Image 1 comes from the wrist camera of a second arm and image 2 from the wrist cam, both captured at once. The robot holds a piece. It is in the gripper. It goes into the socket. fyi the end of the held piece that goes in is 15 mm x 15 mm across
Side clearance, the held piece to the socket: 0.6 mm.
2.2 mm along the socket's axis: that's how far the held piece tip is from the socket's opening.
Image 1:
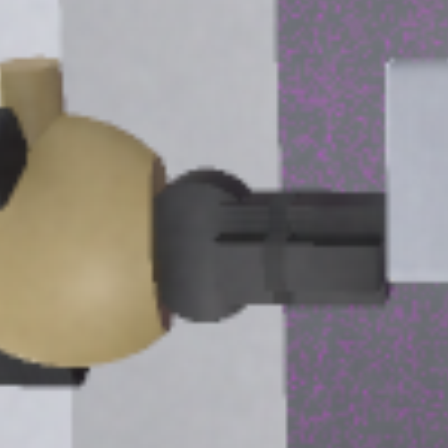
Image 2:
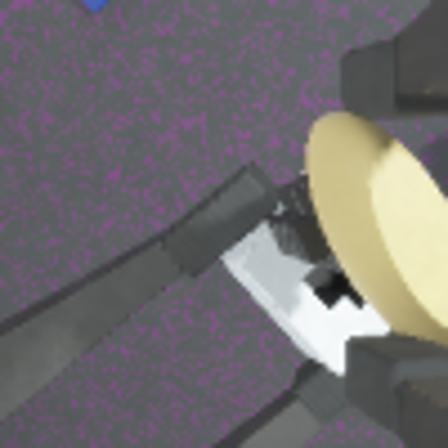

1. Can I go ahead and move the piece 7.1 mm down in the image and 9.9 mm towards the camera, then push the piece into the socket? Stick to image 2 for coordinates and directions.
No. That move goes the wrong way. Roll the piece 14° counterclockwise, as seen from its tail end. Shift the piece 7.1 mm down in the image and 9.9 mm away from the camera. Then guide it straight in.
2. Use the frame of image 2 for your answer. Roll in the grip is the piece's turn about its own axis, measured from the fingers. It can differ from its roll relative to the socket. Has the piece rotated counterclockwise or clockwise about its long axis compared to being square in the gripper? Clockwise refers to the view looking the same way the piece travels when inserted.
Counterclockwise
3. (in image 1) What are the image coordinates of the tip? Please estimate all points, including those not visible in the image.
(387, 249)
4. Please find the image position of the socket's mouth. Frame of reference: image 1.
(403, 165)
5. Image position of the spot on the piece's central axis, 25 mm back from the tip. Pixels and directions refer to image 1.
(217, 245)
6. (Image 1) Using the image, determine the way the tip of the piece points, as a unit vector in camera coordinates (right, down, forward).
[1.00, 0.01, -0.07]
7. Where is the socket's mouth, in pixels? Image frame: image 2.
(346, 265)
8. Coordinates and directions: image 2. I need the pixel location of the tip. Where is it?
(307, 217)
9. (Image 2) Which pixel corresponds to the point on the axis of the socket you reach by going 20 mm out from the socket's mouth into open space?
(378, 274)
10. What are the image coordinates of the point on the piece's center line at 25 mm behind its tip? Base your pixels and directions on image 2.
(345, 225)
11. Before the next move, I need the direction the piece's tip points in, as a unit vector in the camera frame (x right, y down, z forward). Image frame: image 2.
[-0.29, 0.02, 0.96]
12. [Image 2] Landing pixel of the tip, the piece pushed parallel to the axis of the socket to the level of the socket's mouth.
(304, 217)
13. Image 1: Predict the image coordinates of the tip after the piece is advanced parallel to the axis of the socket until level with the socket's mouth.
(403, 250)
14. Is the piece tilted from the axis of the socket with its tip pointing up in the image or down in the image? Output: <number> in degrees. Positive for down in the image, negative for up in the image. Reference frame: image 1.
1
